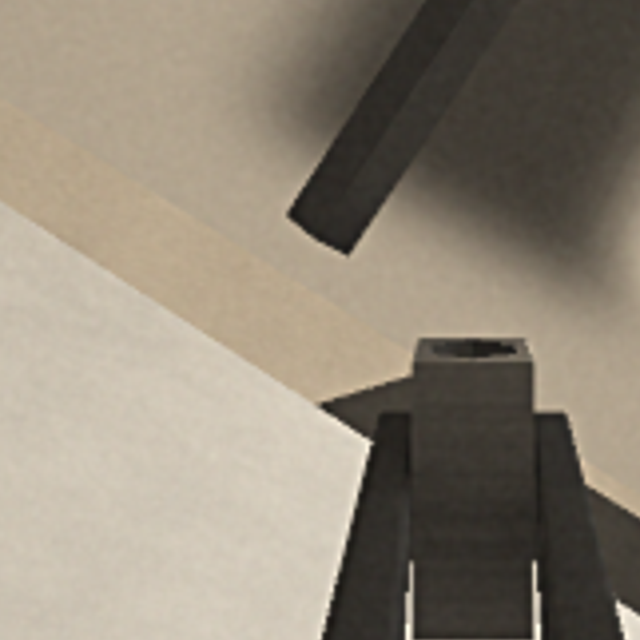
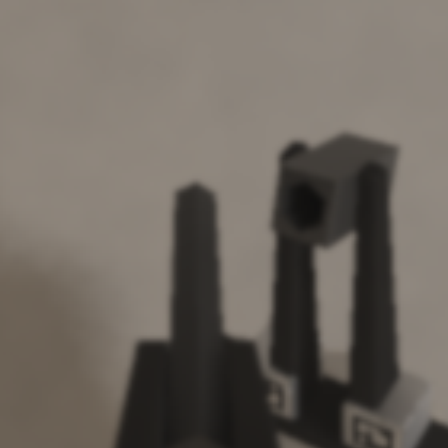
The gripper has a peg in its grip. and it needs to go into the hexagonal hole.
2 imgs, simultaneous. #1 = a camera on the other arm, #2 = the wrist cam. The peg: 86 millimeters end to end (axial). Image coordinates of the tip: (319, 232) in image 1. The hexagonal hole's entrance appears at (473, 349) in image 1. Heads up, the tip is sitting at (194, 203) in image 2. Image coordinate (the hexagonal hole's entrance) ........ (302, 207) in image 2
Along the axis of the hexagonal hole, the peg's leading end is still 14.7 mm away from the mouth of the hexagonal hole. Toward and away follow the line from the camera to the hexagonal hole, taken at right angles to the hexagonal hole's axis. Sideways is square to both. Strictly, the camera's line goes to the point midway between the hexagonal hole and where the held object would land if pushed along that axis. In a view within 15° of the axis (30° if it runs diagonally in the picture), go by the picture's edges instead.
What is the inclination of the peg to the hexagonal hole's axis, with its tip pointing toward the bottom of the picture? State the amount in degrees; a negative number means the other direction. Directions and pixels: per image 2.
-24
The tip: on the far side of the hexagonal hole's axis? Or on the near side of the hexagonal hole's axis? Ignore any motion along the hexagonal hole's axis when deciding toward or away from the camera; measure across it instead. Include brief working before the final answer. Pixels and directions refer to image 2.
Image 2: tip at (194, 203), hexagonal hole at (302, 207)
Image 1: tip at (319, 232), hexagonal hole at (473, 349)
Let g be the gap along the axis, d the offset away from image 2's camera, and s the offset downward in image 2
s ≈ -11.8 mm
In image 2 it looks 19.8 mm out along the axis: 0.53 g + 0.85 d + 0.04 s = 19.8
In image 1 it looks 14.3 mm out along the axis: 0.98 g - 0.12 d - 0.14 s = 14.3
Solving: g = 14.7 mm, d = 14.7 mm
Answer: Far side
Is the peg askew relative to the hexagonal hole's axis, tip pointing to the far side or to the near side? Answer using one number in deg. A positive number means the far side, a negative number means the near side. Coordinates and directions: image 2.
25
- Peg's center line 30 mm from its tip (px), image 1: (454, 27)
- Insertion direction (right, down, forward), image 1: [0.00, 1.00, 0.10]
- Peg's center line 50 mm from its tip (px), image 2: (195, 327)
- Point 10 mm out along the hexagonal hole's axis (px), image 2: (280, 219)
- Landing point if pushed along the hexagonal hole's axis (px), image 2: (229, 186)
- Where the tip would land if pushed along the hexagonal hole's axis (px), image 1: (321, 349)
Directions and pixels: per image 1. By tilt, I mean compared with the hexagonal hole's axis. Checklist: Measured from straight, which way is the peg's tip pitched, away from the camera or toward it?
The tip is pitched 7° away from the camera.
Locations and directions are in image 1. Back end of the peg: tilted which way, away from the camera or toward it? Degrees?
Toward the camera, 7°
